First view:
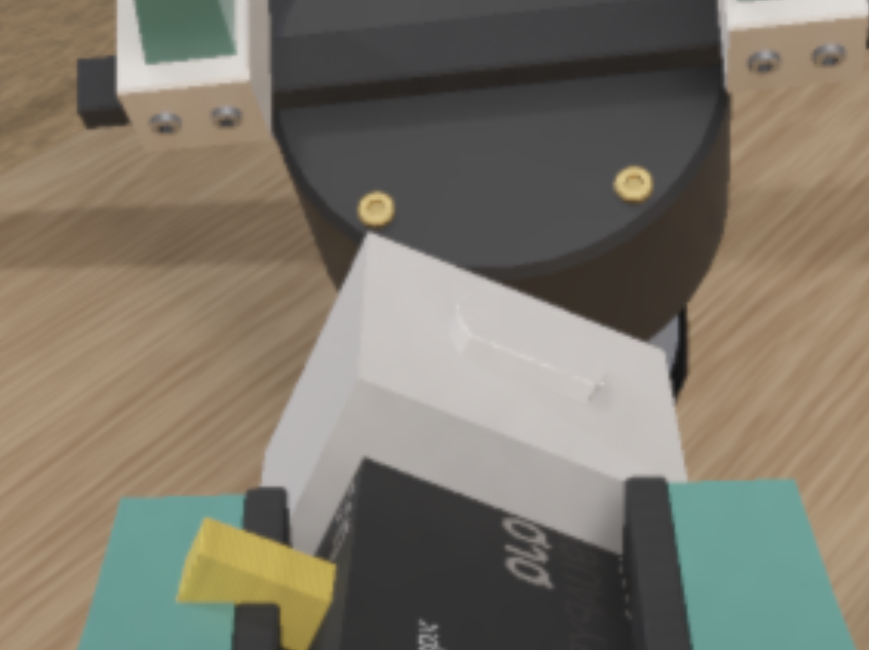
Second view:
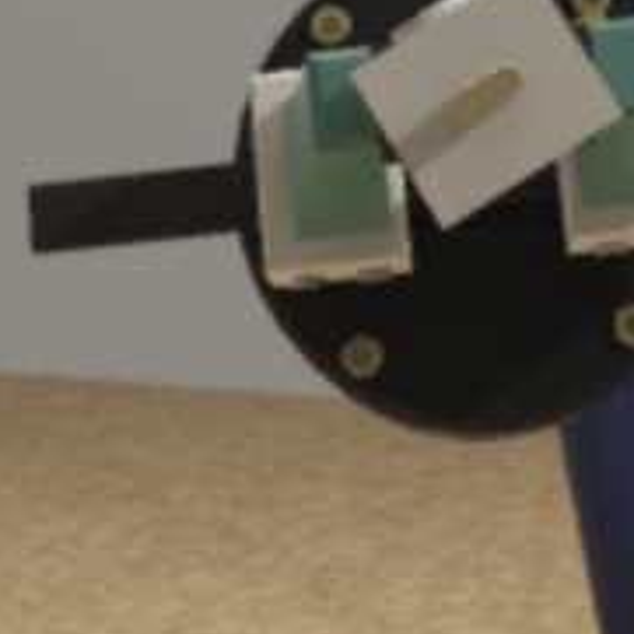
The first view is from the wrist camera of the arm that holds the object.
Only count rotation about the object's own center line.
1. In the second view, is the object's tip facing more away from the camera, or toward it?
toward

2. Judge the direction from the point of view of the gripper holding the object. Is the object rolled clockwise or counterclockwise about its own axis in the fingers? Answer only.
clockwise
